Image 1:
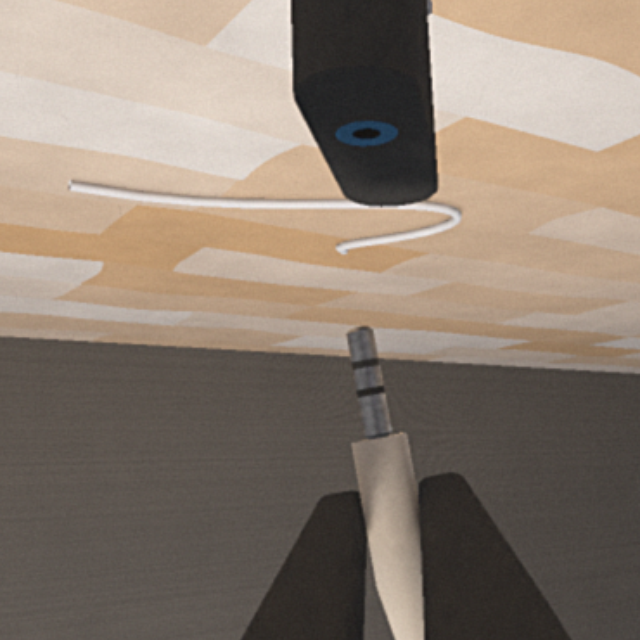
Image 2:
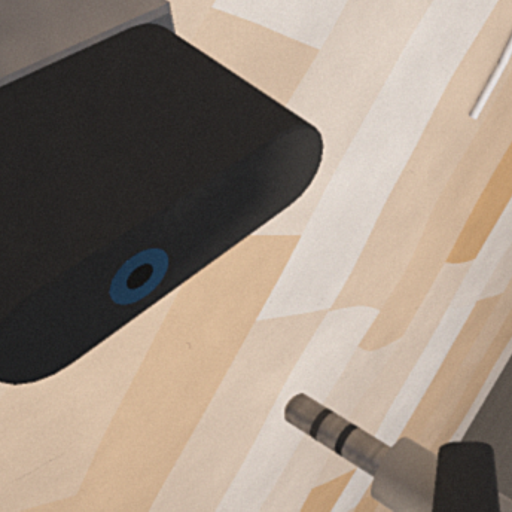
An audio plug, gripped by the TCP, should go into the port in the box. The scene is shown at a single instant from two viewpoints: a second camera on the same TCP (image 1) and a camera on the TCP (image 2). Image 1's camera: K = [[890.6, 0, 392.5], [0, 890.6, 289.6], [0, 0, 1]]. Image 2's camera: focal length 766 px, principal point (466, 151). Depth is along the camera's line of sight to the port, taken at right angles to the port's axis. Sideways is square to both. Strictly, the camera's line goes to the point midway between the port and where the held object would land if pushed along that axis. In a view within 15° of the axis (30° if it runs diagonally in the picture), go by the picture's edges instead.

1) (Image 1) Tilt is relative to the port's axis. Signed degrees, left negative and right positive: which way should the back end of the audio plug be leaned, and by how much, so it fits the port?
-8°
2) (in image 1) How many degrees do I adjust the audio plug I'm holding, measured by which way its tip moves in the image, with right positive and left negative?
8°
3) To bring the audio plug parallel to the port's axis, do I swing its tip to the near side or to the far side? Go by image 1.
Far side
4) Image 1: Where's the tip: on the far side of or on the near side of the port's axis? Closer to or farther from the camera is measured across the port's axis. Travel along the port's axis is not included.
Far side
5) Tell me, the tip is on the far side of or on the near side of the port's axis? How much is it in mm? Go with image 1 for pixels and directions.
Far side, 1.4 mm
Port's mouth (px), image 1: (366, 133)
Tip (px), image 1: (359, 327)
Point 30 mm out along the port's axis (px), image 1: (376, 359)
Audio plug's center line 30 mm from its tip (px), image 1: (402, 568)
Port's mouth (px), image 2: (139, 276)
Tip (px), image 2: (291, 404)
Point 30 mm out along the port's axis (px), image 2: (311, 426)
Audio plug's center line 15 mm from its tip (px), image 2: (398, 472)
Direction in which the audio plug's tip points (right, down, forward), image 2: [-0.85, -0.34, 0.40]
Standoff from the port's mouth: 25.6 mm
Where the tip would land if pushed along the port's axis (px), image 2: (150, 281)
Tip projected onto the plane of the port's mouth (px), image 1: (351, 138)
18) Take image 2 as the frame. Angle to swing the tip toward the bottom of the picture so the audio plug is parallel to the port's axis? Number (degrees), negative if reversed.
-7
